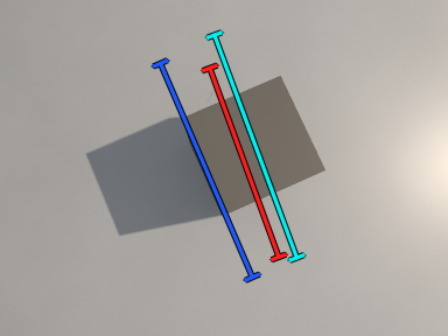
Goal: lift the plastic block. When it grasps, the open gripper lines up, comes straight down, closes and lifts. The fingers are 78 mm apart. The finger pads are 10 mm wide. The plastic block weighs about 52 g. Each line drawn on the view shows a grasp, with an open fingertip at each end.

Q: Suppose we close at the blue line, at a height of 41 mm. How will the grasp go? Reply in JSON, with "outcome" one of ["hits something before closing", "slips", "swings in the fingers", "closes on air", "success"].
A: {"outcome": "success"}
